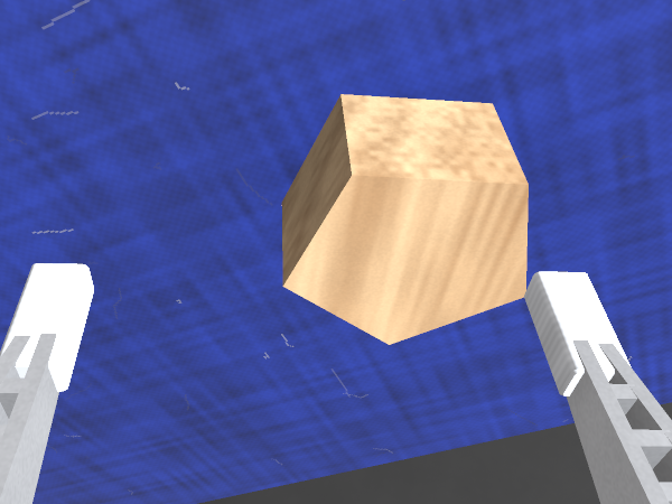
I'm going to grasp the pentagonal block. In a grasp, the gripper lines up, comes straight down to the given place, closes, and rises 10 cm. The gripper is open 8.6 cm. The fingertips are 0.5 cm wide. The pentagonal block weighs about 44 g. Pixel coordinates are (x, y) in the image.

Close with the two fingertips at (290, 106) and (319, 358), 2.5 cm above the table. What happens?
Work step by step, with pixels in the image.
Way in: clear.
The fingers overlap it by 0.6 cm from their tips.
They only catch its edge, so the first finger pushes it aside.
Answer: A finger catches its edge, and pushes it aside.
